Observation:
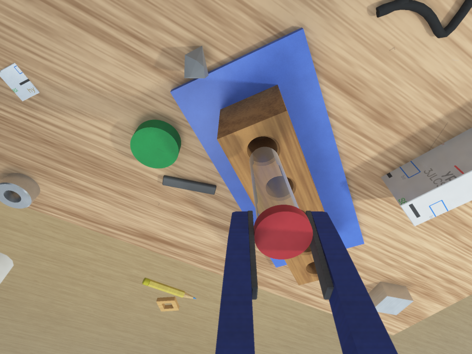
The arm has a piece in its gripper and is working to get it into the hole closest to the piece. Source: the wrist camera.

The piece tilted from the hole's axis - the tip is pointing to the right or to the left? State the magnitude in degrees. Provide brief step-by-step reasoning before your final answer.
Tip at (264,160)
50 mm back along its center line: (272,193)
If it were straight, that would be at (270,207)
The difference has a component of 3.6 px to the right
At about 1.76 px/mm, that's 3.6 / 1.76 = 2.0 mm
Its back end leans asin(2.0 / 50) = 2° that way, so its tip points to the left
=> left, 2°

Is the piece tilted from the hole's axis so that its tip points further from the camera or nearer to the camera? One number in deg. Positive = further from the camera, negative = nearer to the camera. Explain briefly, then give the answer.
If it were straight, the piece would be seen about 34° from end-on
It's seen about 22° from end-on
Its back end leans 34 - 22 = 12° nearer to the camera, so its tip points further from the camera
=> 12
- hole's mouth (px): (262,151)
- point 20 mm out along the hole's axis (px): (264,165)
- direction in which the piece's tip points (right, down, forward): [-0.01, -0.42, 0.91]
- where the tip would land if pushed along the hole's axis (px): (262,148)
